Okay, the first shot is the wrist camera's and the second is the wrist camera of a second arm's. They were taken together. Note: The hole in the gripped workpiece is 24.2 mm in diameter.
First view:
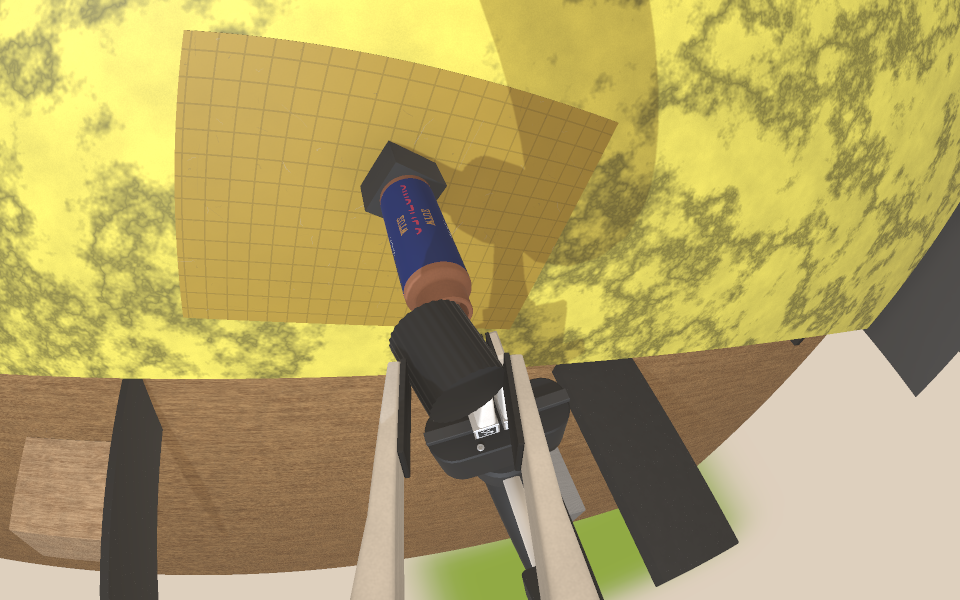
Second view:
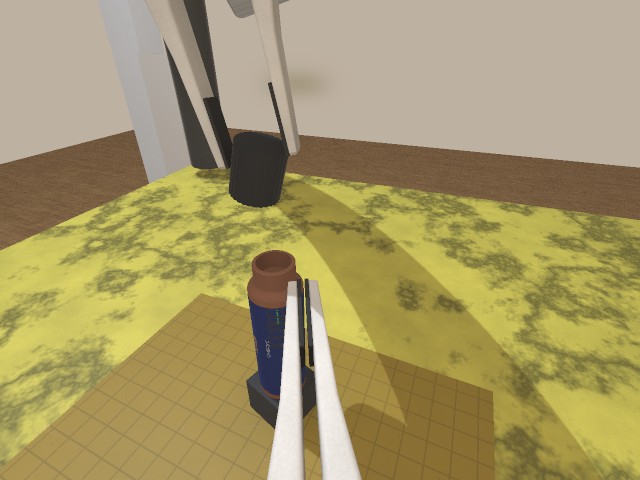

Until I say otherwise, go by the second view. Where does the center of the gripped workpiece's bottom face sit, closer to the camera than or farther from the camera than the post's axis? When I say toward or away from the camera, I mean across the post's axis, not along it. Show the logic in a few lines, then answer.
The second view: leading end at (254, 193), post at (273, 261)
The first view: leading end at (426, 329), post at (447, 317)
Let g be the gap along the axis, d the offset away from the second view's camera, and s the offset to the right in the second view
s ≈ -6.7 mm
In the second view it looks 39.1 mm out along the axis: 0.82 g + 0.57 d + 0.01 s = 39.1
In the first view it looks 1.5 mm out along the axis: 0.75 g - 0.66 d - 0.04 s = 1.5
Solving: g = 27.4 mm, d = 29.3 mm
Answer: farther
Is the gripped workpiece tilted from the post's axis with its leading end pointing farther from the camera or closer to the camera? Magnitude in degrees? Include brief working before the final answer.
If it were straight, the gripped workpiece would be seen about 67° from end-on
It's seen about 59° from end-on
Its rear end leans 67 - 59 = 8° closer to the camera, so its leading end points farther from the camera
Answer: 8 degrees farther
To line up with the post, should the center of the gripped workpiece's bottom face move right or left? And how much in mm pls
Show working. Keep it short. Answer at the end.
Leading end at (254, 193), post at (273, 261)
Gap along the axis ≈ 27.3 mm
Pushed straight on, it lands at (259, 235)
Its miss has a component of 11.9 px left
Scale that way ≈ 1.78 px/mm
Offset = 11.9 / 1.78 = 6.7 mm
Answer: 6.7 mm right
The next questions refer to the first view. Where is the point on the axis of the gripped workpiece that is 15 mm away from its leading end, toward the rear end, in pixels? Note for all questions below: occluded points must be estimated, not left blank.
(446, 361)
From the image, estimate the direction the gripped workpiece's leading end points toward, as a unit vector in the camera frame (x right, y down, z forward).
[-0.52, -0.68, 0.53]
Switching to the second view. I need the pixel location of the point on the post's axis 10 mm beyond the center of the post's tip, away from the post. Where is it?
(272, 245)
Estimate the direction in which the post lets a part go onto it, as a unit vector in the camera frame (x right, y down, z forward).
[-0.01, 0.86, 0.52]
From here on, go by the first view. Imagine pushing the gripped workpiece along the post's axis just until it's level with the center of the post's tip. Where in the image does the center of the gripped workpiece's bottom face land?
(410, 278)
